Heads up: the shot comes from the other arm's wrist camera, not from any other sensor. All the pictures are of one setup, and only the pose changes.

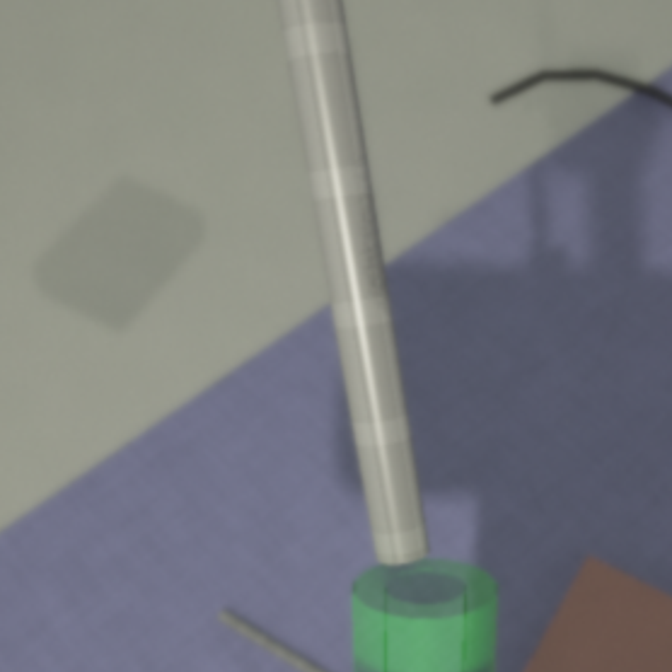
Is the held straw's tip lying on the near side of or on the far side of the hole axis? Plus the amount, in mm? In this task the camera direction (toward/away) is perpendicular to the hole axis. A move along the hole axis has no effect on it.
4 mm to the far side
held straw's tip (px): [403, 554]

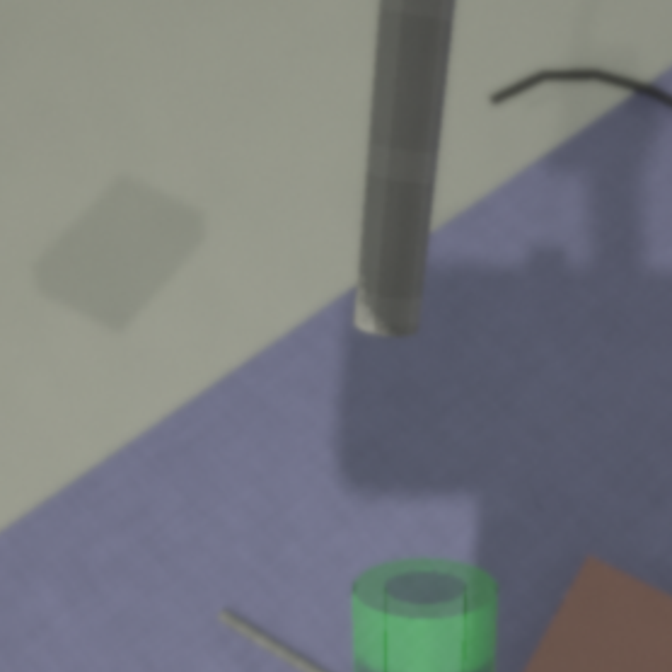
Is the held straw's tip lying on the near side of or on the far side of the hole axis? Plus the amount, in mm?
2 mm to the near side
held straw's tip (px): [386, 326]

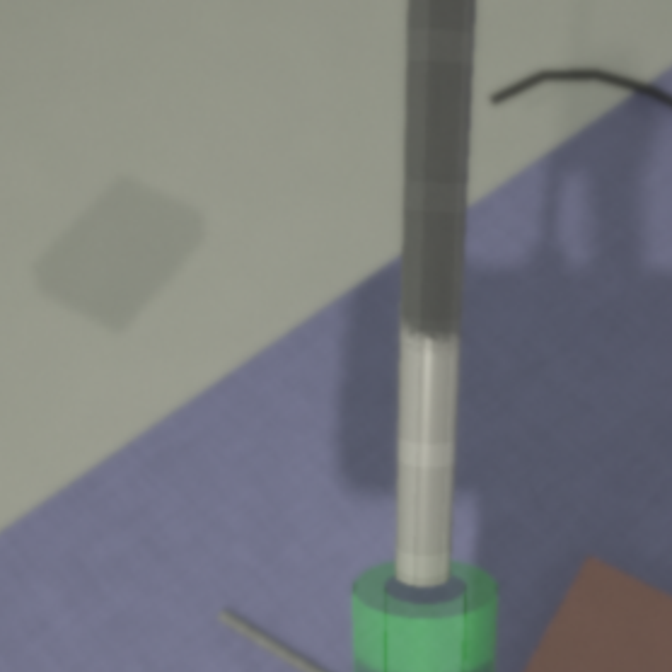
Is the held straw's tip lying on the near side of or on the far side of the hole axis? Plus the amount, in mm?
2 mm to the far side
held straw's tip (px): [422, 574]

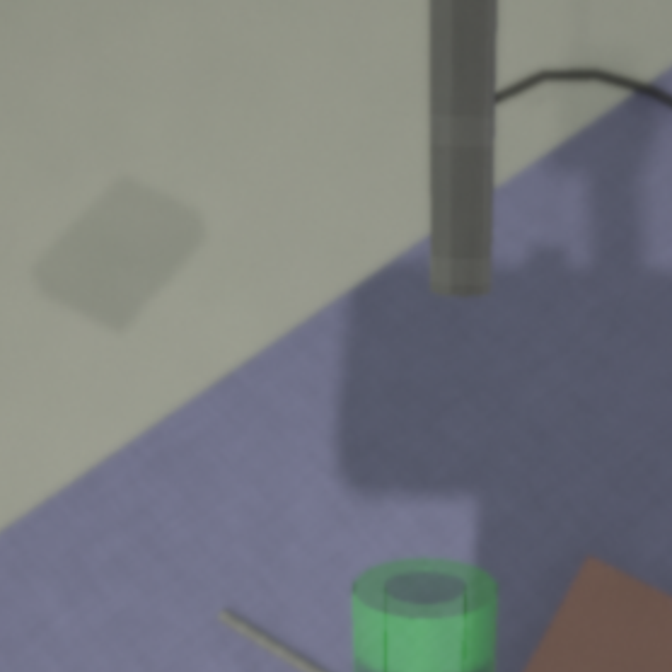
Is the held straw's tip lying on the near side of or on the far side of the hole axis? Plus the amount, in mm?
3 mm to the far side
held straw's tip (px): [460, 290]

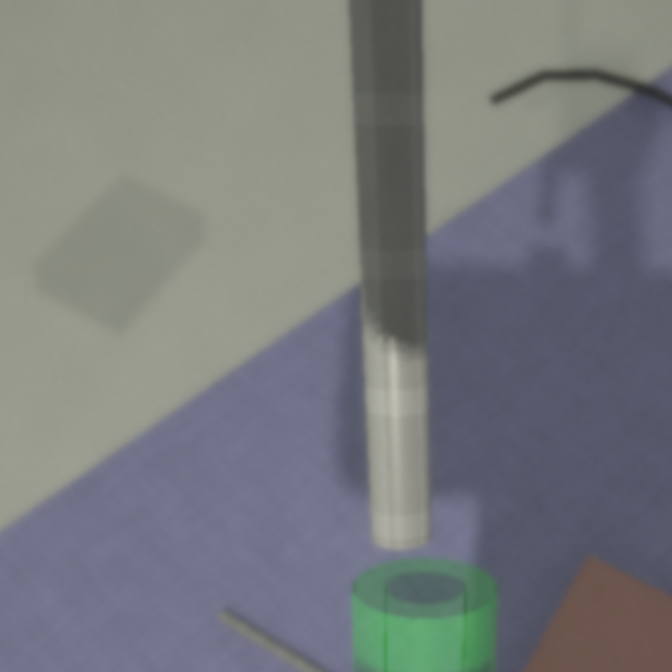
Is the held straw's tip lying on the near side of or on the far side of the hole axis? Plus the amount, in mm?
3 mm to the near side
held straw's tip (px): [401, 538]

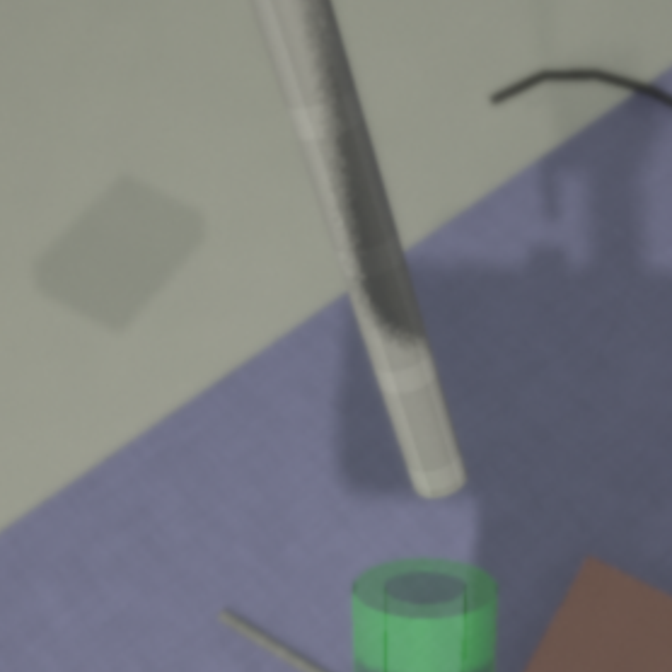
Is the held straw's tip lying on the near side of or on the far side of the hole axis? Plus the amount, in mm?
5 mm to the far side
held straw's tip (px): [440, 480]

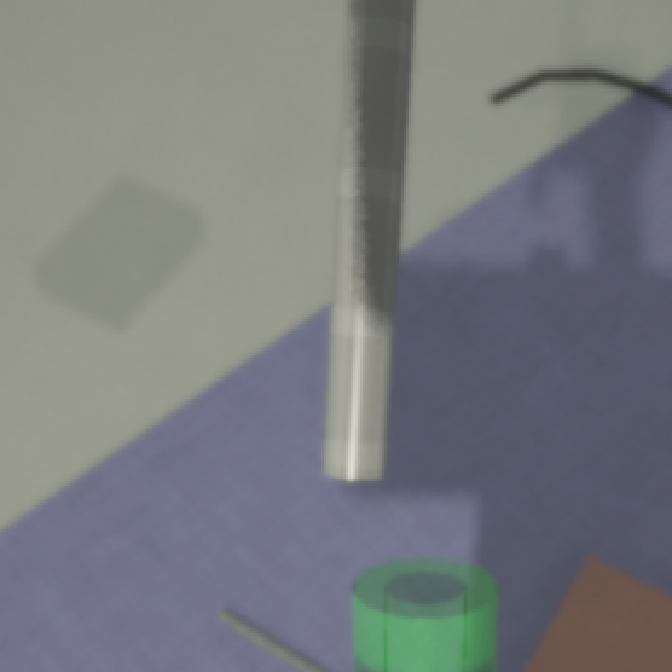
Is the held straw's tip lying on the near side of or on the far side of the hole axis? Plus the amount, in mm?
2 mm to the near side
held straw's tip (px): [354, 475]

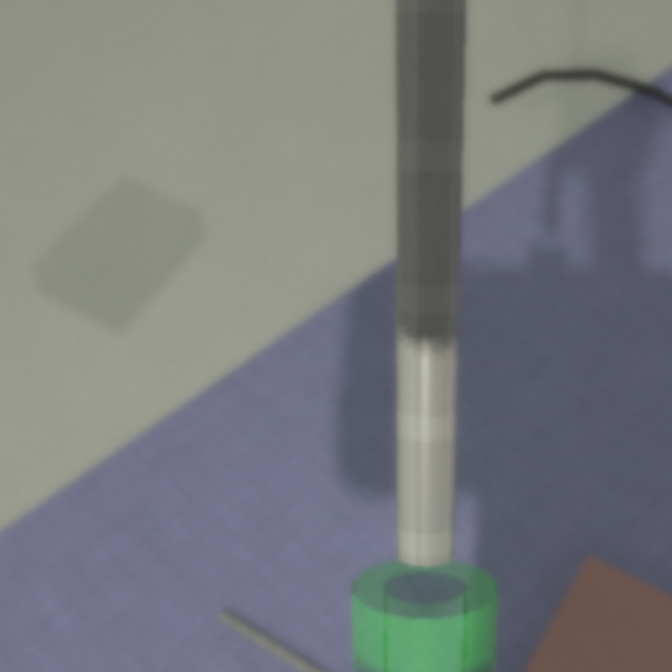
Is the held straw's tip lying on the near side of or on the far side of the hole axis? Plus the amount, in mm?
0 mm
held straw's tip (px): [425, 554]
